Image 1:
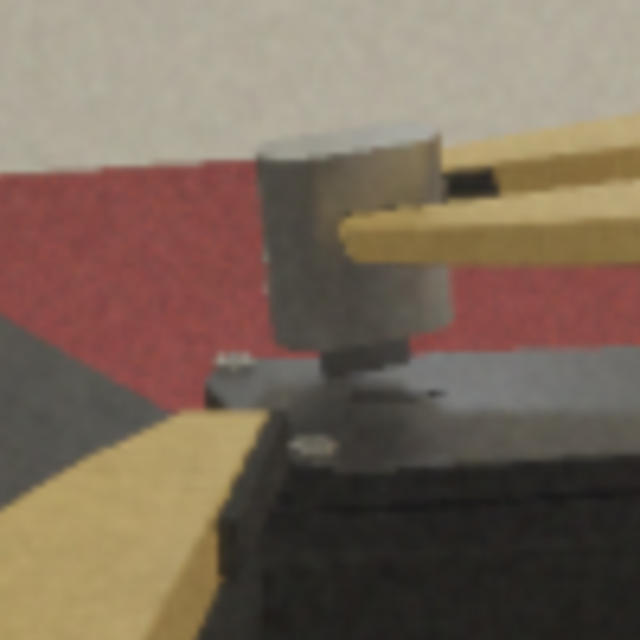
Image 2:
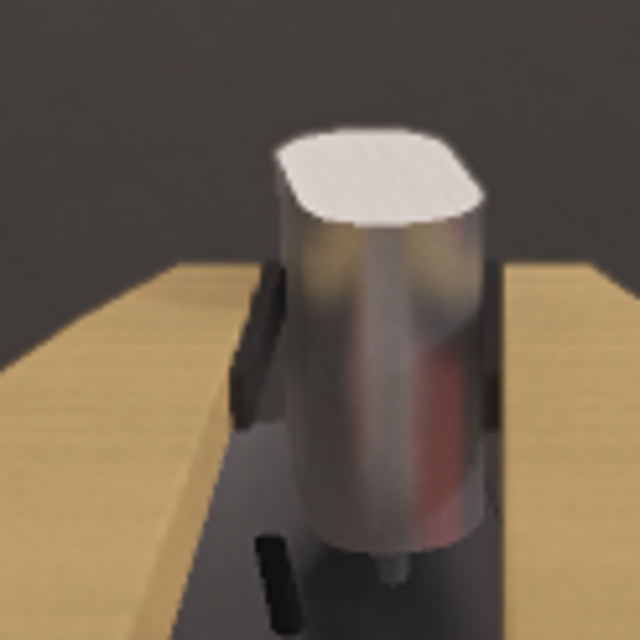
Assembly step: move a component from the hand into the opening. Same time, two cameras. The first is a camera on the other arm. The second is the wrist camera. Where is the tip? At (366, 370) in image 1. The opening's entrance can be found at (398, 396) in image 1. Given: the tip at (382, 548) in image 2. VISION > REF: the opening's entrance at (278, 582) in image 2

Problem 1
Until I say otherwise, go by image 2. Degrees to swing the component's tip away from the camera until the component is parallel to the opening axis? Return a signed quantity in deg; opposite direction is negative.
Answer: +8.6
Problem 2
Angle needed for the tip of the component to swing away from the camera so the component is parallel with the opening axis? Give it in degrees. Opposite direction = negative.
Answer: +8.6
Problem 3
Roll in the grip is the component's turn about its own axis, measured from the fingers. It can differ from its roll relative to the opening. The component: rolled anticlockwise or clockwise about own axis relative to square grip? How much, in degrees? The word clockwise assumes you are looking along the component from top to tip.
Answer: Anticlockwise, 13.4°
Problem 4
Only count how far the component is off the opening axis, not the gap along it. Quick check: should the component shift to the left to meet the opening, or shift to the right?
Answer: It should shift to the left.
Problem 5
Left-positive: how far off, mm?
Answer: -9 mm
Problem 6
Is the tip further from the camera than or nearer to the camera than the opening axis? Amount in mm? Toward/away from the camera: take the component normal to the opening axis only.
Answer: Further, 3 mm
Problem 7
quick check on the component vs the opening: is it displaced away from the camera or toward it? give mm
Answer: away from the camera, 3 mm
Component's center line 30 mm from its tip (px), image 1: (348, 163)
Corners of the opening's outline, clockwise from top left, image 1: (347, 395), (441, 391), (448, 397), (353, 401)
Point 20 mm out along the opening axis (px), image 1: (407, 255)
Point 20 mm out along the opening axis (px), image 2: (276, 375)
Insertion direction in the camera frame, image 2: [-0.03, 0.93, 0.37]
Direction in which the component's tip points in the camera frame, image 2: [0.00, 0.97, 0.23]
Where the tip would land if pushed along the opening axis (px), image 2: (382, 558)
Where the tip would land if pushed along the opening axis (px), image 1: (366, 377)
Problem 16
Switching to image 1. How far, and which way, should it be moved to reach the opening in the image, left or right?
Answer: 5 mm right
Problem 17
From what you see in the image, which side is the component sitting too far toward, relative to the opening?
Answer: The left
